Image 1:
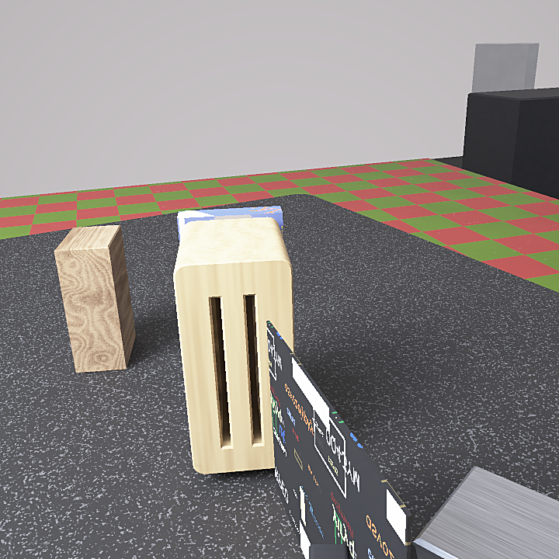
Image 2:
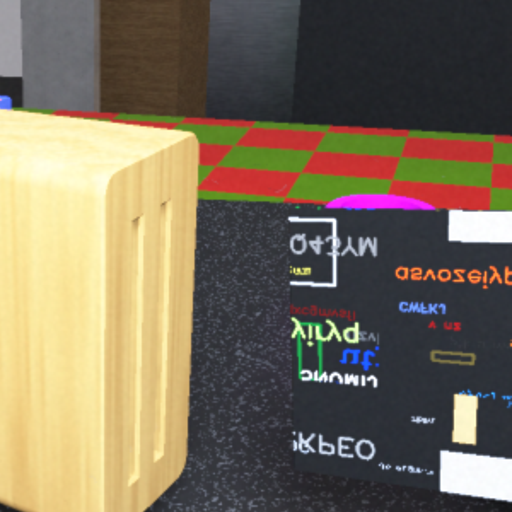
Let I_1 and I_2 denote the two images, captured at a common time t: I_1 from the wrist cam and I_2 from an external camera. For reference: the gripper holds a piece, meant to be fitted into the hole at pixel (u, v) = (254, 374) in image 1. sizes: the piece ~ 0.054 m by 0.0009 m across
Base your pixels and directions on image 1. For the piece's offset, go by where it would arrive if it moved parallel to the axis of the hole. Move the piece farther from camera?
Yes
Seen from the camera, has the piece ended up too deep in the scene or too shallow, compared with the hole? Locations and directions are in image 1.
Too shallow
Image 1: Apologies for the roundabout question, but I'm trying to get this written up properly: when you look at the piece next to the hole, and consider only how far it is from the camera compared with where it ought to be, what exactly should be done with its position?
Move it farther from the camera
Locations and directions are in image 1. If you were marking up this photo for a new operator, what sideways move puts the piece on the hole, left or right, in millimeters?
Left, 4 mm
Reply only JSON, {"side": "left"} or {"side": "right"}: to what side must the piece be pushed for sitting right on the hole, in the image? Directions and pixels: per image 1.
{"side": "left"}
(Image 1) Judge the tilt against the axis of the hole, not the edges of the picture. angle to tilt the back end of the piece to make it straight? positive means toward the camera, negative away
-5°
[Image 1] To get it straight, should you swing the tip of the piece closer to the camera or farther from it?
closer
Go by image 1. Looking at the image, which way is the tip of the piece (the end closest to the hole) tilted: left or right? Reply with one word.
left
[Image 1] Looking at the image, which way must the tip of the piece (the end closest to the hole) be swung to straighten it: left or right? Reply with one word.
right
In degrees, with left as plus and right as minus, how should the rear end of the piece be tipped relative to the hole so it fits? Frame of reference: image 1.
+10°
